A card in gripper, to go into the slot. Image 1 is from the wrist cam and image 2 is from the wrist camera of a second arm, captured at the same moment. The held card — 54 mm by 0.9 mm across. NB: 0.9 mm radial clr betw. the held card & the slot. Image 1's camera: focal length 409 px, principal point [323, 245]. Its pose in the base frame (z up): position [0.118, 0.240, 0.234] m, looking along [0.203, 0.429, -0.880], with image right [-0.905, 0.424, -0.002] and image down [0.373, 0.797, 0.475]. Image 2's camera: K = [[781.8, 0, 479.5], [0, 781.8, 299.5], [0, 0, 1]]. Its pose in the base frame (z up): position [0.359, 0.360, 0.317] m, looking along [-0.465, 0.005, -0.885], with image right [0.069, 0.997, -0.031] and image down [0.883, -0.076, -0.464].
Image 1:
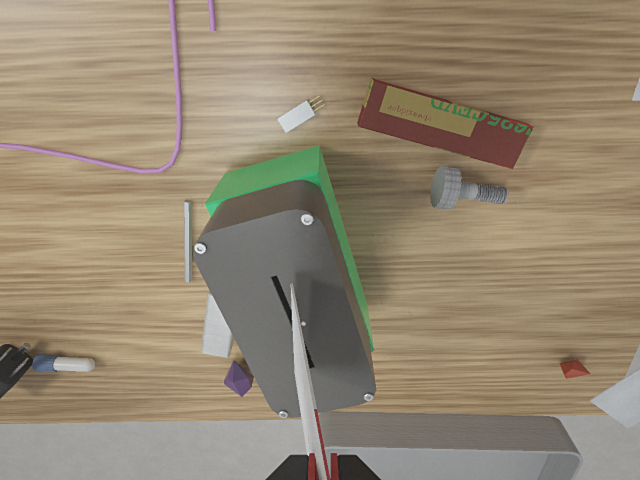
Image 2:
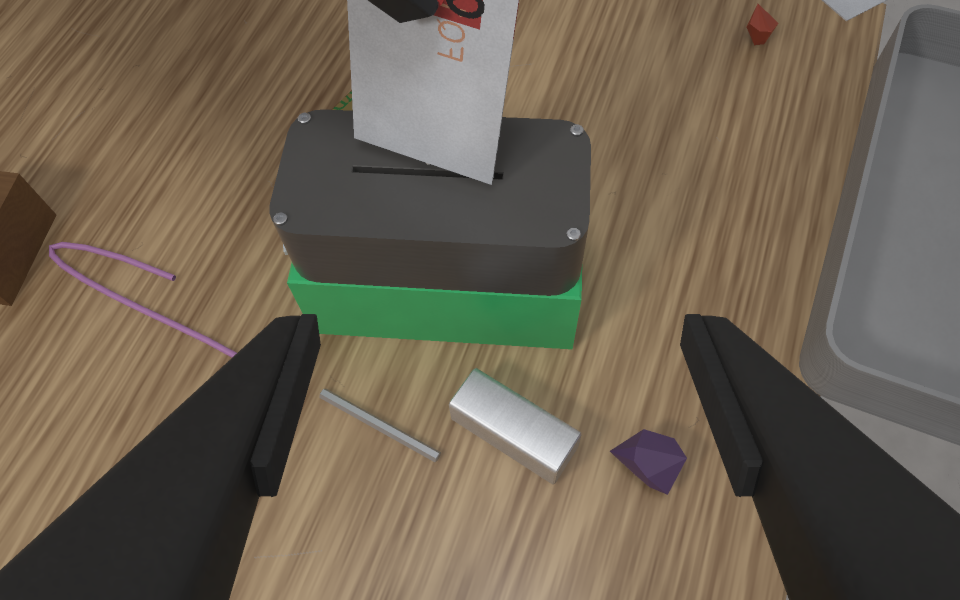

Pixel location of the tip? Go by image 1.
[293, 331]
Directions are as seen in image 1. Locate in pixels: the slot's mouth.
[294, 325]
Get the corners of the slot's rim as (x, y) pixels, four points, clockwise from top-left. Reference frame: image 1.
[270, 277], [276, 275], [314, 367], [309, 368]
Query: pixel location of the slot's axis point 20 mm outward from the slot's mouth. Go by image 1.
[291, 356]
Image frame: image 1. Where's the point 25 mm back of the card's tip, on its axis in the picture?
[301, 375]
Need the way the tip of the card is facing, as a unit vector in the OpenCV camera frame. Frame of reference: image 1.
[-0.18, -0.52, 0.84]
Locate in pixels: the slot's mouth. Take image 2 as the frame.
[427, 172]
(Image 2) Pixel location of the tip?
[422, 160]
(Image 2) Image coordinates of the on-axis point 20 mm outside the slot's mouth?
[421, 137]
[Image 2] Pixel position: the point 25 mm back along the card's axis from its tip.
[424, 106]
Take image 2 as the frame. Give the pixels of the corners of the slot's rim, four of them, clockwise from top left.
[353, 165], [502, 172], [502, 178], [352, 171]
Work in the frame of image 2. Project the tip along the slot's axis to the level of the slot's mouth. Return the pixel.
[423, 170]
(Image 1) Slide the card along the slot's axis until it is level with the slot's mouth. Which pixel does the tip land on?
[294, 323]
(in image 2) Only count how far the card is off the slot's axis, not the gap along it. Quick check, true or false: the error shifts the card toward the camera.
False
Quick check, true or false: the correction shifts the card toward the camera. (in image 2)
True
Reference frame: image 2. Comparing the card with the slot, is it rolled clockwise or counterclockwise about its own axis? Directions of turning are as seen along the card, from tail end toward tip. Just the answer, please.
Clockwise
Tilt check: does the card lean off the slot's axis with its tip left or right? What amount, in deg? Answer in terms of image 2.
Left, 8 degrees
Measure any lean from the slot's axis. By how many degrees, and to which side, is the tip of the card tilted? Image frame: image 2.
8° to the left
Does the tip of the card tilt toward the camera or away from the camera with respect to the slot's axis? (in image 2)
Toward
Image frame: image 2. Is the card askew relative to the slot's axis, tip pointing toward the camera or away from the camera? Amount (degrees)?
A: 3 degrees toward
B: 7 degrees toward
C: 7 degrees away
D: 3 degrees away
B
